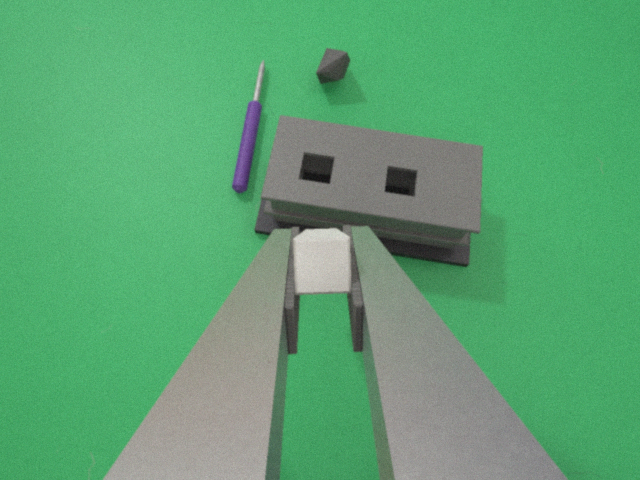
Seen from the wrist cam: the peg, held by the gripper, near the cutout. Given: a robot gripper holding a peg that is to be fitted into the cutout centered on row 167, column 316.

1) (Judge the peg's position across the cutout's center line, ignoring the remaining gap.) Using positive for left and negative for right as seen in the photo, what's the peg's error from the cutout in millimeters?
-4 mm

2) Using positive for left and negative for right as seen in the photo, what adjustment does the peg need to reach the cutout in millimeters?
+4 mm

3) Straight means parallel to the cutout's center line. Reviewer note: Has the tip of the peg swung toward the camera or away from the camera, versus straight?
The tip has swung 24° away from the camera.

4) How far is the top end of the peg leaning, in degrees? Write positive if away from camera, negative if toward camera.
-24°

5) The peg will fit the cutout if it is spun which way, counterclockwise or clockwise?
clockwise

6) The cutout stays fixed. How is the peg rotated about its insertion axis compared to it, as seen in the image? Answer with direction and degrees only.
counterclockwise 11 degrees

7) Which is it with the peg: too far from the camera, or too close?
Too close to the camera, 37 mm.

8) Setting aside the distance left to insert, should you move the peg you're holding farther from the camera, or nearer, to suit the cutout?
Farther
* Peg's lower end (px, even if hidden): (321, 244)
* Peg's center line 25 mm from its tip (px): (321, 248)
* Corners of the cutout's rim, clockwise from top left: (303, 152), (334, 156), (329, 184), (298, 179)
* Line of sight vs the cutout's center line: 31 degrees
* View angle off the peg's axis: 3 degrees
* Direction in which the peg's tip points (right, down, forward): [0.00, -0.05, 1.00]
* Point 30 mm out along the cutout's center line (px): (318, 127)
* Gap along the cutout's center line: 3 mm
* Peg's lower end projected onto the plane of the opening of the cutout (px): (321, 246)
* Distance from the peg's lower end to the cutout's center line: 37 mm
